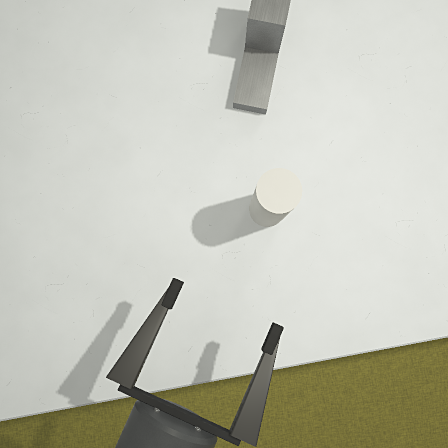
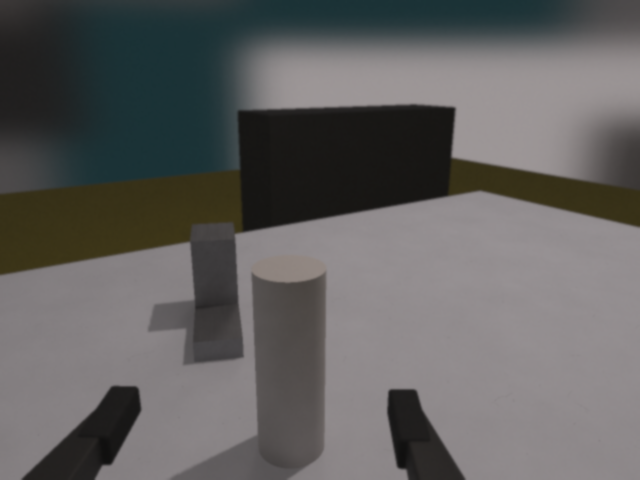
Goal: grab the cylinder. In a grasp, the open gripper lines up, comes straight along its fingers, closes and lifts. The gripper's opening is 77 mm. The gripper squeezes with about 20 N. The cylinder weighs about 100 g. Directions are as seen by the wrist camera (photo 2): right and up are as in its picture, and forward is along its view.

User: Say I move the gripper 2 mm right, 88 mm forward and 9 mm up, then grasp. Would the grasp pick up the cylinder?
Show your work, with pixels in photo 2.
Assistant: Open fingertips: (209, 324) and (367, 326)
Their height above the table: 79 mm
Way in: clear.
The fingers overlap it by 8 mm from their tips.
They meet a corner or a slope.
That's too steep for friction to hold.
Answer: No

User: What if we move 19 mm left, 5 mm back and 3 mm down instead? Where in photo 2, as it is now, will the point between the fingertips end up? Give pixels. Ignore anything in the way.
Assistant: (199, 414)

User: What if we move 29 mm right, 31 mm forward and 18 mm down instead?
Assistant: (350, 422)

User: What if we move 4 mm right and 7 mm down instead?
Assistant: (278, 422)

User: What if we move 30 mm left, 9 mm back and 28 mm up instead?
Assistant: (160, 315)

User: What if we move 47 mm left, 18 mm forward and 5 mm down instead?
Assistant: (135, 398)

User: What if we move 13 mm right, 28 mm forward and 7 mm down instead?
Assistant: (306, 393)

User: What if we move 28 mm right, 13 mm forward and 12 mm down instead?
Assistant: (351, 422)

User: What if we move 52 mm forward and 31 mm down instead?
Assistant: (277, 436)
